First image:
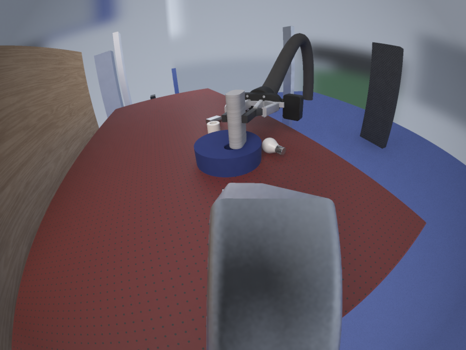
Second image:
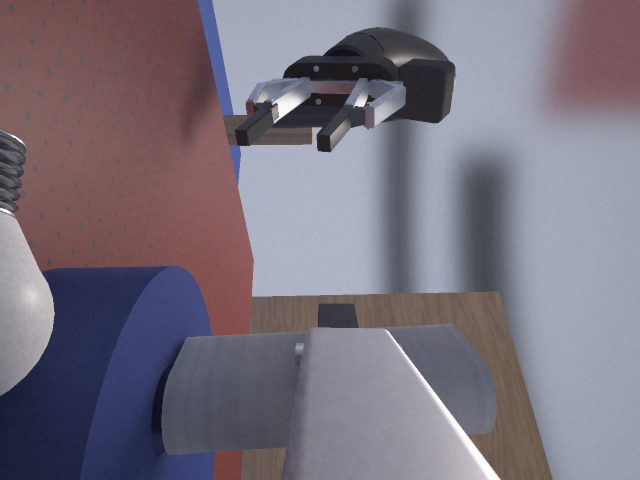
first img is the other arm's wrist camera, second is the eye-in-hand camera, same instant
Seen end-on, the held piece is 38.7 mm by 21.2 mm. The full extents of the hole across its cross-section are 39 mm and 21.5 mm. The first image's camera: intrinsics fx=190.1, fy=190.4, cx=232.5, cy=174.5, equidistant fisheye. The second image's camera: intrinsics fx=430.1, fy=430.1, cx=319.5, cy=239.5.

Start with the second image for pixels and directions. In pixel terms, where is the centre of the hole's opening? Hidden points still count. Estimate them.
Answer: [176, 404]

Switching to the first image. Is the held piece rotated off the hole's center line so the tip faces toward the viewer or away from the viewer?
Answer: Away

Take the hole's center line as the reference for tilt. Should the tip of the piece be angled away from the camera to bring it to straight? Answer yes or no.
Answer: no

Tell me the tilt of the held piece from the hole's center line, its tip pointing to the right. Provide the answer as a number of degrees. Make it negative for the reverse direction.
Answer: 0

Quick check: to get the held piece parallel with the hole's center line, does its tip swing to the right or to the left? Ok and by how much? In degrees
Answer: 0 degrees

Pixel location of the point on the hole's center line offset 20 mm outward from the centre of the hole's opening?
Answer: [234, 132]

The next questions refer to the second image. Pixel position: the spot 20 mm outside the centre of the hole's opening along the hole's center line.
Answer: [246, 402]

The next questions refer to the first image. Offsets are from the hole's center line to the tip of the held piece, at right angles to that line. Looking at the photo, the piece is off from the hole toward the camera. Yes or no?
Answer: Yes

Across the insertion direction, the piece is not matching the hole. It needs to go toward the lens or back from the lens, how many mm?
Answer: Back from the lens, 0.8 mm.

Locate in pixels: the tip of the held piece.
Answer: [238, 143]

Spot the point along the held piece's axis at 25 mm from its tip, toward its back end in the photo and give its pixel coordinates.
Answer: [237, 128]

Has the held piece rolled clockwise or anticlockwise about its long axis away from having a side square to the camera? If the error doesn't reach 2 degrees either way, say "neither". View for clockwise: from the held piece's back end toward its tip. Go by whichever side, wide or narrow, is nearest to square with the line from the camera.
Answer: Clockwise

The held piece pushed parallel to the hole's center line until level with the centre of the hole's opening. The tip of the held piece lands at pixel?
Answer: [238, 144]

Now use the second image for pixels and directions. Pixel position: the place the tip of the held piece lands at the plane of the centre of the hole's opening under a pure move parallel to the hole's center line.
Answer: [173, 390]

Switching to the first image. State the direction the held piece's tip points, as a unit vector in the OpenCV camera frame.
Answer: [0.06, 0.80, 0.60]

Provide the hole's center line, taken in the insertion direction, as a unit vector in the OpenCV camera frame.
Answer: [0.06, 0.82, 0.57]

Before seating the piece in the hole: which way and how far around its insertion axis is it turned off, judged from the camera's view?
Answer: counterclockwise 23°

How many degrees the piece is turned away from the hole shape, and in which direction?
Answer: 23° counterclockwise

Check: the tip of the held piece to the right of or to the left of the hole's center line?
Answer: Right

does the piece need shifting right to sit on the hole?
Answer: no

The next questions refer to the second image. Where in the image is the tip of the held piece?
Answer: [181, 390]

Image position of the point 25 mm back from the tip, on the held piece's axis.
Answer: [270, 384]

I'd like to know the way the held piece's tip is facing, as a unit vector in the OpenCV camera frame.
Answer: [-1.00, 0.04, -0.07]

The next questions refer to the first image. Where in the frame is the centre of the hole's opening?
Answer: [234, 144]
